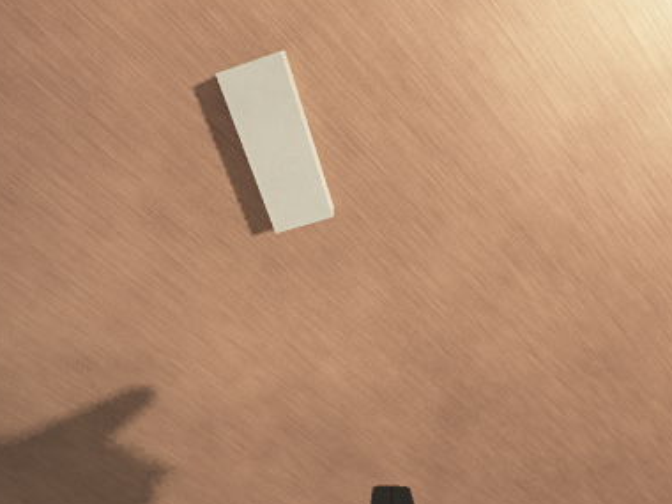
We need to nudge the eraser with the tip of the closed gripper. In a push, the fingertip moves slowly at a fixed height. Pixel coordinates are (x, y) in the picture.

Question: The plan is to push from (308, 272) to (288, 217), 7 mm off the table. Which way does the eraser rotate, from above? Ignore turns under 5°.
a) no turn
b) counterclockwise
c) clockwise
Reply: a
